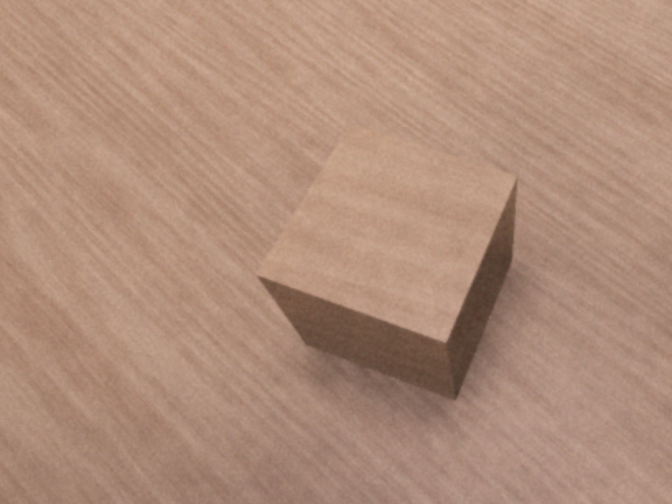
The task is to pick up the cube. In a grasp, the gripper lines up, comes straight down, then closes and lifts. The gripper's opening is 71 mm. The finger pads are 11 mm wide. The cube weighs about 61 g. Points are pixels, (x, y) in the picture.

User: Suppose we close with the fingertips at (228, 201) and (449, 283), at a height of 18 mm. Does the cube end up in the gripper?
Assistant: No.
